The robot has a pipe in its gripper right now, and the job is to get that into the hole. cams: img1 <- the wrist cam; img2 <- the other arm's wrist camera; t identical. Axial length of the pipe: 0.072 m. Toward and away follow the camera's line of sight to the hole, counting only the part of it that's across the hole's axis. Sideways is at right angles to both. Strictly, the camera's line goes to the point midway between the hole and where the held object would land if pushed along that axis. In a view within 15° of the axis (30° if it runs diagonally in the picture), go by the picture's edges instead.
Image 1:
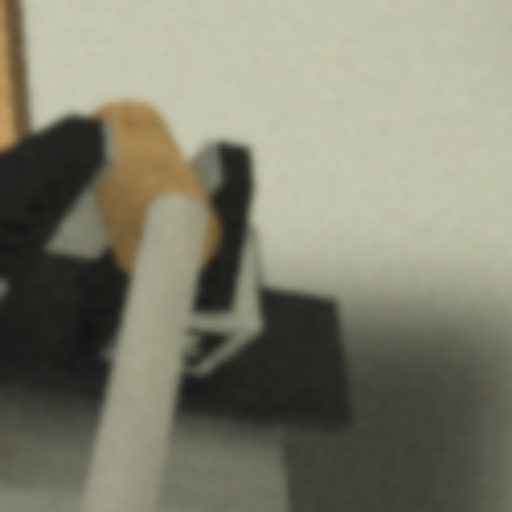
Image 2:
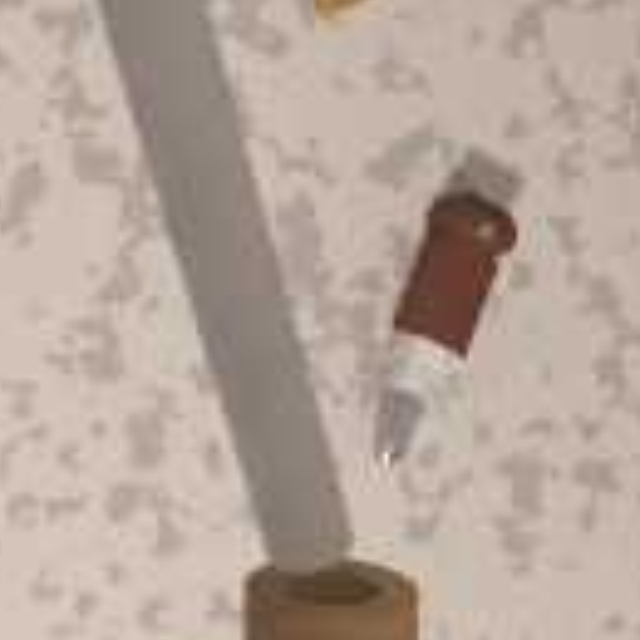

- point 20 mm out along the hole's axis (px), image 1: (215, 345)
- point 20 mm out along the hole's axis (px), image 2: (334, 304)
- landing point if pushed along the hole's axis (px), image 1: (173, 207)
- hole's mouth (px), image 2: (330, 588)
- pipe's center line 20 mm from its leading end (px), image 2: (242, 311)
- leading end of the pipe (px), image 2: (309, 543)
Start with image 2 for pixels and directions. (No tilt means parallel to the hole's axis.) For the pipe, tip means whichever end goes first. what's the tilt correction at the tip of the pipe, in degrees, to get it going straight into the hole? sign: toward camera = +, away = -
+20°
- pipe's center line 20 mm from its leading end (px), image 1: (150, 348)
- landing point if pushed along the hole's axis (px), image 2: (309, 566)
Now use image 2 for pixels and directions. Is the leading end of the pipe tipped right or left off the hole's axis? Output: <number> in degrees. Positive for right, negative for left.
13
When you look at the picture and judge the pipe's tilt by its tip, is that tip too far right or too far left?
The tip is too far right.
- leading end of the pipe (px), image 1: (177, 215)
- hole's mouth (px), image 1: (166, 239)
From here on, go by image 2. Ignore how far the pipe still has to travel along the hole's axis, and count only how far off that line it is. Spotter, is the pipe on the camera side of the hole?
No
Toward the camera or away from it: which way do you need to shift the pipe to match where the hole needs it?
Toward
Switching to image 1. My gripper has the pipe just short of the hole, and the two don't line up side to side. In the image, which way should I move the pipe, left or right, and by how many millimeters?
Left, 2.2 mm
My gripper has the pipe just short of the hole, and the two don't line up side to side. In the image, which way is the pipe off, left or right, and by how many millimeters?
Right, 2.2 mm
